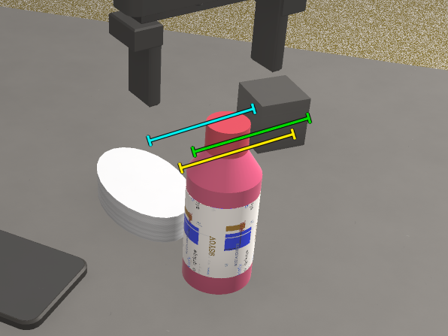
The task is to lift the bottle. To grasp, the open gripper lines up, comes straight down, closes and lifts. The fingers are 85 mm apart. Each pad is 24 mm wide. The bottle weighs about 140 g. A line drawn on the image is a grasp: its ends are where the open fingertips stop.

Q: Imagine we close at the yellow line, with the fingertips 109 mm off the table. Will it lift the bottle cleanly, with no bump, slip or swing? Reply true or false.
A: true
